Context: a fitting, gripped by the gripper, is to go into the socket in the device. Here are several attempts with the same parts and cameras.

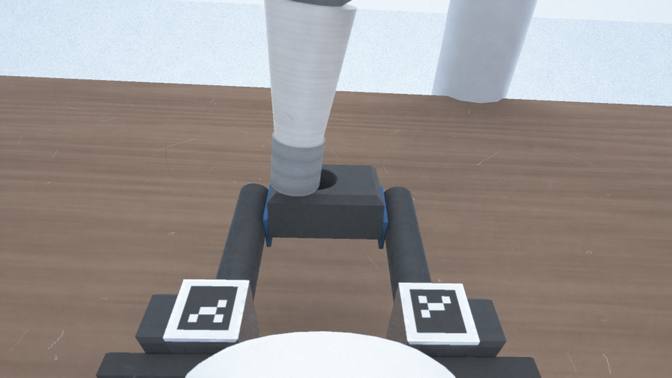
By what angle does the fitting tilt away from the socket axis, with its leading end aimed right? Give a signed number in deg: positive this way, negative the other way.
-6
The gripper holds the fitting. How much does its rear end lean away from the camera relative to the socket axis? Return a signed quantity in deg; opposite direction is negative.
-2
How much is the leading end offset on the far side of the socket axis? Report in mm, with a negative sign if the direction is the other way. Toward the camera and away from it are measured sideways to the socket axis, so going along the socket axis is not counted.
-13
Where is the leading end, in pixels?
(294, 183)
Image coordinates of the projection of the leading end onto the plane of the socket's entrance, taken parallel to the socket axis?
(295, 196)

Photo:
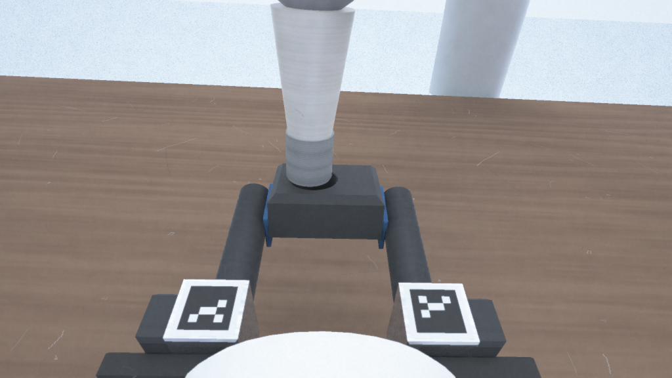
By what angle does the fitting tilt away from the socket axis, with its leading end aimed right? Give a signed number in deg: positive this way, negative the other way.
-1
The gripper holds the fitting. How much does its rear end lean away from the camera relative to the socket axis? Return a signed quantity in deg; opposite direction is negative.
-2
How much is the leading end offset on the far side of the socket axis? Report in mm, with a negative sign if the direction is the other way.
-3
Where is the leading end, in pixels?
(308, 175)
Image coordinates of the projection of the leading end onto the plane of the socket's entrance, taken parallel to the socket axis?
(309, 182)

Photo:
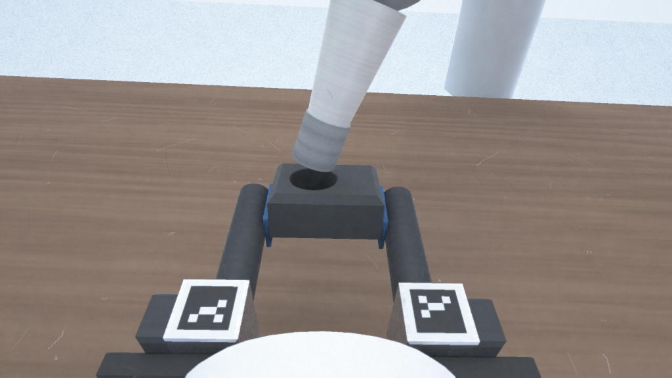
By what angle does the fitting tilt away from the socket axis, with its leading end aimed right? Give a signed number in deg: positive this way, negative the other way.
-18
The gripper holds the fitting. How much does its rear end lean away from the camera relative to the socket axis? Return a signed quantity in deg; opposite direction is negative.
3
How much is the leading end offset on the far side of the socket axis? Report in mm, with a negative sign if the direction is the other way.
0
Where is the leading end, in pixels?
(313, 161)
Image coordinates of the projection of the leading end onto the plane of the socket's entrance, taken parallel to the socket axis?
(313, 178)

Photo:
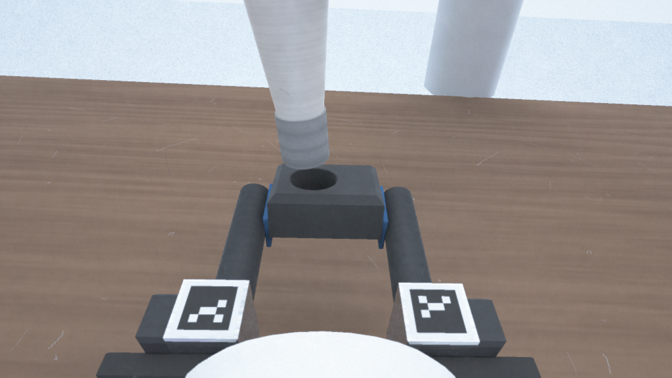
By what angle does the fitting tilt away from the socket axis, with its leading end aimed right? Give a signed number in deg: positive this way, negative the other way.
6
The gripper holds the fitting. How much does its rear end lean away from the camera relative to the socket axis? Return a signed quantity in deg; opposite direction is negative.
-5
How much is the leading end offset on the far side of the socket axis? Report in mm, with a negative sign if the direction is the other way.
-6
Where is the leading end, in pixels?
(305, 157)
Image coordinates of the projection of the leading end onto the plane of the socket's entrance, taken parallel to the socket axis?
(306, 186)

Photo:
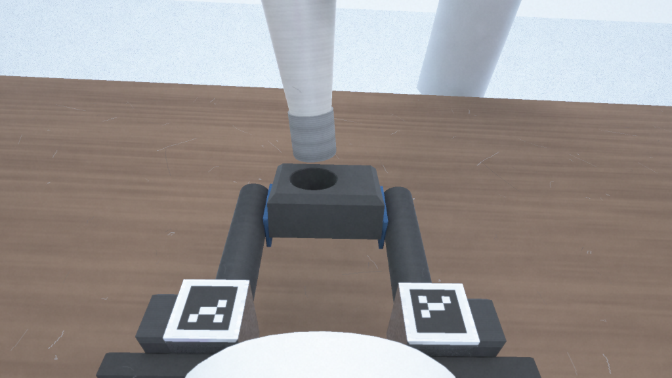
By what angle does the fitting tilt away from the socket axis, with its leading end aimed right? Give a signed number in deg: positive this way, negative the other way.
6
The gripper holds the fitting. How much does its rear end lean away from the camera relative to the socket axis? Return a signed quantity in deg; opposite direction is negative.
2
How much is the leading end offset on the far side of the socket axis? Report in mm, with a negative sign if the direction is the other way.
7
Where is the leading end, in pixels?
(315, 154)
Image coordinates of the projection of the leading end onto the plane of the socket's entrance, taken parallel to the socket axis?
(314, 170)
